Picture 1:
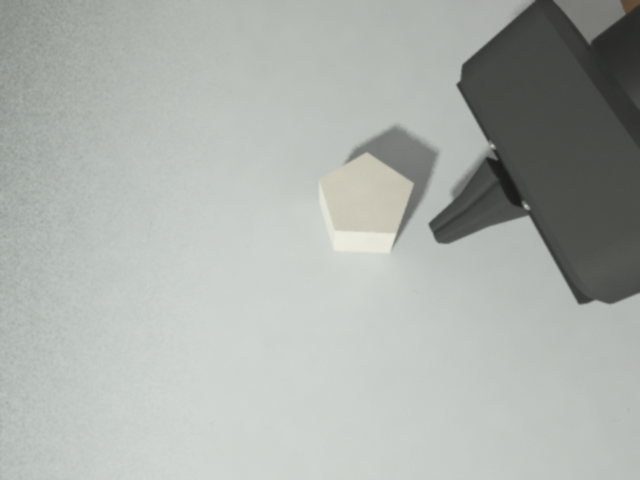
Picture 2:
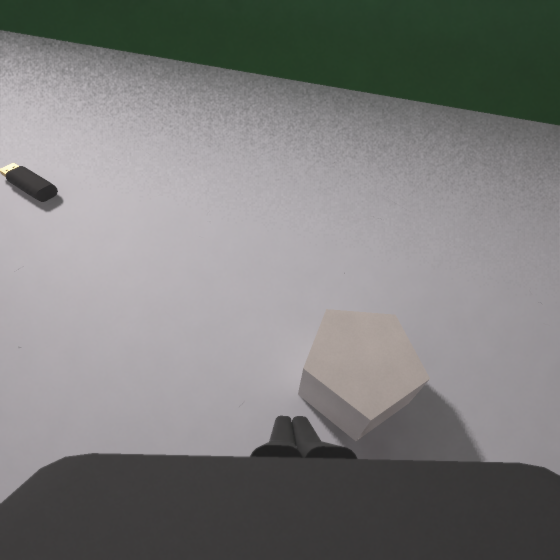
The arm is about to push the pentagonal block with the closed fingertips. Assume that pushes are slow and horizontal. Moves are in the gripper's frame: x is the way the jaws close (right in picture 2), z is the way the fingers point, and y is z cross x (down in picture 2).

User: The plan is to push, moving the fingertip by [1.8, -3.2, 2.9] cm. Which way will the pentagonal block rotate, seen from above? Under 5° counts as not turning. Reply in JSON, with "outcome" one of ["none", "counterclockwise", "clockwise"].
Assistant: {"outcome": "clockwise"}
